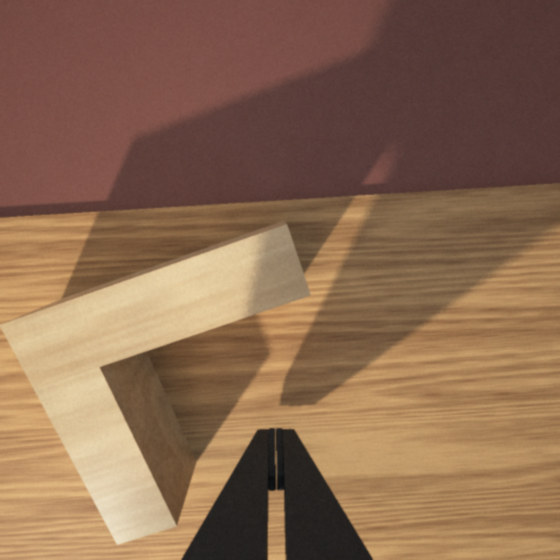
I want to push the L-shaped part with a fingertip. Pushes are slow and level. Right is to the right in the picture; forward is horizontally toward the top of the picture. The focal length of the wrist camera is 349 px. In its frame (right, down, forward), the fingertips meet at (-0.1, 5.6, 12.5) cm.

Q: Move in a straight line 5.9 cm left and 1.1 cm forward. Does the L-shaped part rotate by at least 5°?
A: Yes.

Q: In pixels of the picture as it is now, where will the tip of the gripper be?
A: (106, 409)

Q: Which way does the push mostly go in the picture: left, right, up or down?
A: left
